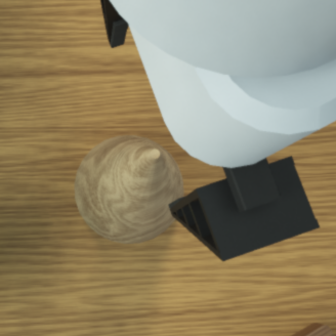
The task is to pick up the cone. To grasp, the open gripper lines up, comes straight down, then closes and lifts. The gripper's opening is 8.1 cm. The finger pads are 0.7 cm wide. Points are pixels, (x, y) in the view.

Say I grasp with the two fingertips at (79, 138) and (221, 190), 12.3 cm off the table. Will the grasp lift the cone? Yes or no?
Yes
